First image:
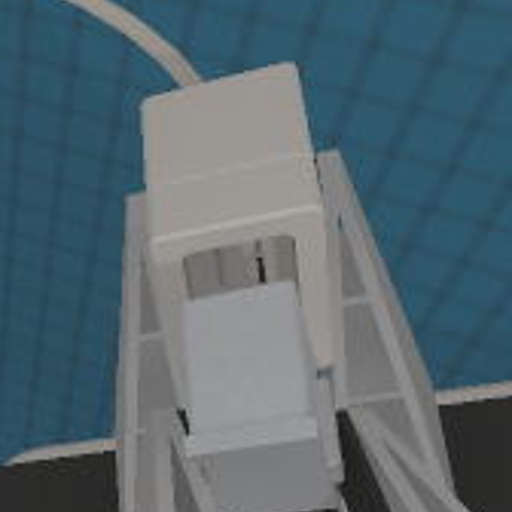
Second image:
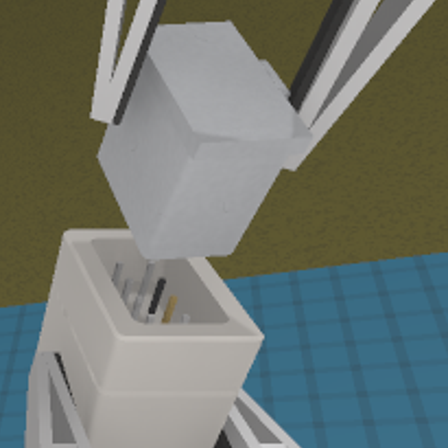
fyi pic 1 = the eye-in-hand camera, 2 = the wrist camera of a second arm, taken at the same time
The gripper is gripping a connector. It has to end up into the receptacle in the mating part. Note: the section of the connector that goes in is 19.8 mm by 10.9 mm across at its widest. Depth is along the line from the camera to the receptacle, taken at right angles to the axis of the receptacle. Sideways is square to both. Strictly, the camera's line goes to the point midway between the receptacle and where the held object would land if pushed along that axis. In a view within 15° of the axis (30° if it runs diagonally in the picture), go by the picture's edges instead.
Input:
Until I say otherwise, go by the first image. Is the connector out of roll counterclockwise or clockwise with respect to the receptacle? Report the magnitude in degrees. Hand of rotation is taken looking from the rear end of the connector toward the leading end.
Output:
counterclockwise, 4°

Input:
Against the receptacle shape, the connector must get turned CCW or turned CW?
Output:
CW

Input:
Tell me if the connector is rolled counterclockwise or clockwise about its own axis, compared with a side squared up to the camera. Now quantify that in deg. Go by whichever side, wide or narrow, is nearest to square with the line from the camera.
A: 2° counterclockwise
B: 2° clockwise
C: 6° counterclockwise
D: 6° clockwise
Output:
C

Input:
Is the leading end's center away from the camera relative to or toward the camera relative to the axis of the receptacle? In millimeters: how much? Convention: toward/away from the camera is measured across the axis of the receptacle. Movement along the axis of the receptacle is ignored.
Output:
toward, 4.8 mm

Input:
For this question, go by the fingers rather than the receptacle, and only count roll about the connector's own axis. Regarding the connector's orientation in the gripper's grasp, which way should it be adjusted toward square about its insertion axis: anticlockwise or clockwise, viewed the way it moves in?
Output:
Clockwise

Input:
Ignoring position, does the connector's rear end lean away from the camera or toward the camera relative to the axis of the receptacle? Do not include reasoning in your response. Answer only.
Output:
away

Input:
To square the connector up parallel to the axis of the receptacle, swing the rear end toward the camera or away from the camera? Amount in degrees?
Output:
toward, 14°

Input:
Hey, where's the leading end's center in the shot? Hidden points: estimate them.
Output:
(249, 332)

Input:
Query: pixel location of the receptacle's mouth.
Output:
(246, 308)

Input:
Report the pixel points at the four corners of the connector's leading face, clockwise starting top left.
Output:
(175, 301), (293, 275), (315, 361), (212, 379)

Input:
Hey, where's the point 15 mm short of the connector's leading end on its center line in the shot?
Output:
(265, 468)

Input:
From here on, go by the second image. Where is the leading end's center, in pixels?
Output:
(160, 202)

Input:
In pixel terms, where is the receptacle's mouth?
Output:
(155, 277)

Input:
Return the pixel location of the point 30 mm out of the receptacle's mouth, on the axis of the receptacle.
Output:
(241, 15)

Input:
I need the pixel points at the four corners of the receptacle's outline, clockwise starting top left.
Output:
(88, 238), (172, 238), (233, 323), (135, 323)

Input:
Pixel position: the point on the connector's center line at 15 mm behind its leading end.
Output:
(210, 91)

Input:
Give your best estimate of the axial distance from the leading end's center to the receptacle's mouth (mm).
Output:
7.7 mm

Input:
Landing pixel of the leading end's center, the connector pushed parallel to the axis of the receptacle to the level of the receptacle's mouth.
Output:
(143, 258)

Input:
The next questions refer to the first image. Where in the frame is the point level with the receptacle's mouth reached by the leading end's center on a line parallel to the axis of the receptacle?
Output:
(242, 278)
